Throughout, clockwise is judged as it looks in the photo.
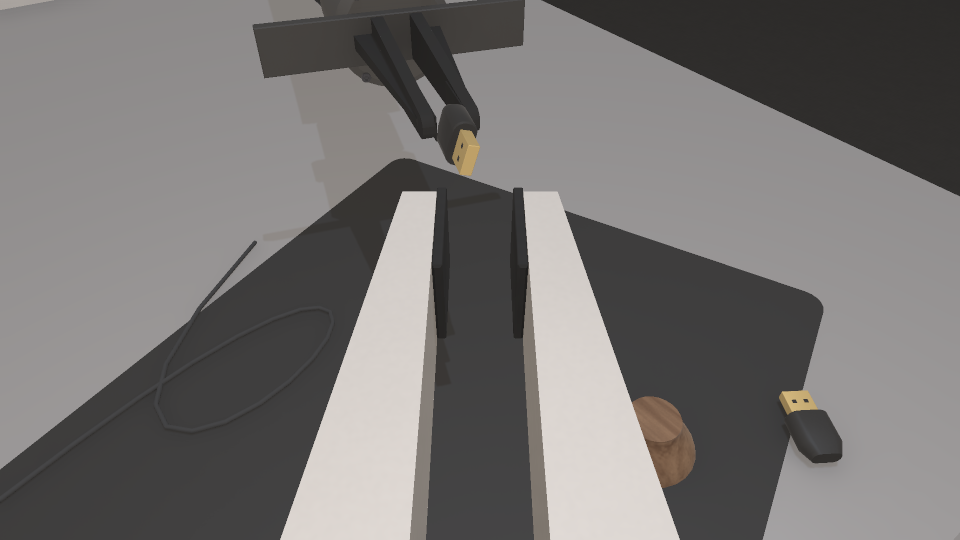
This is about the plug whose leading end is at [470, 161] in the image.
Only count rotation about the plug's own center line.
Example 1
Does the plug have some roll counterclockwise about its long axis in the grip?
no
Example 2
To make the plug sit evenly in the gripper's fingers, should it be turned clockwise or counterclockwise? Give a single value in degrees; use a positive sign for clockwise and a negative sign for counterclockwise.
-17
